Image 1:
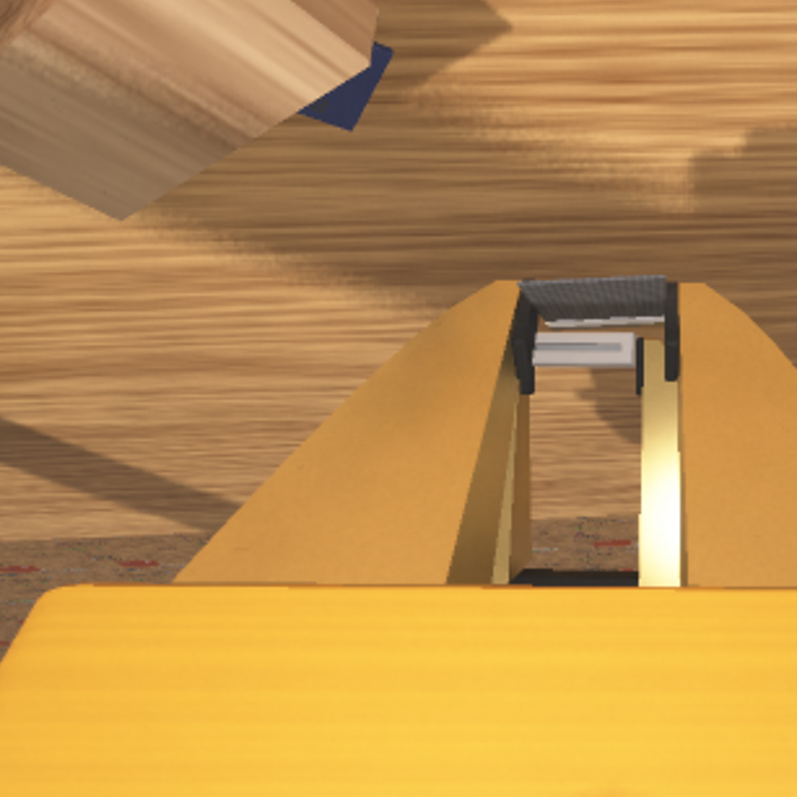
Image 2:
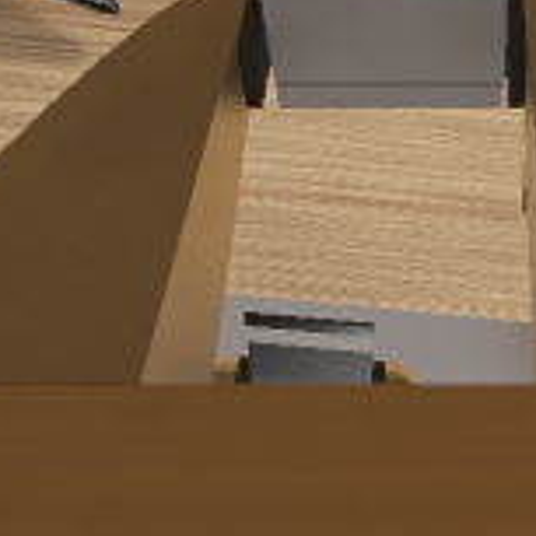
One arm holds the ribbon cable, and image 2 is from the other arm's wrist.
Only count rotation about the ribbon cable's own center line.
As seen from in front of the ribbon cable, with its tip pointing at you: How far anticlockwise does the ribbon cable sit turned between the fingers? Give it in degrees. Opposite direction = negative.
-3
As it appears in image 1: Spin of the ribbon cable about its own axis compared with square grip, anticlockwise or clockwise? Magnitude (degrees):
Anticlockwise, 3 degrees
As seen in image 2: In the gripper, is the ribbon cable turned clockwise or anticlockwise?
Clockwise
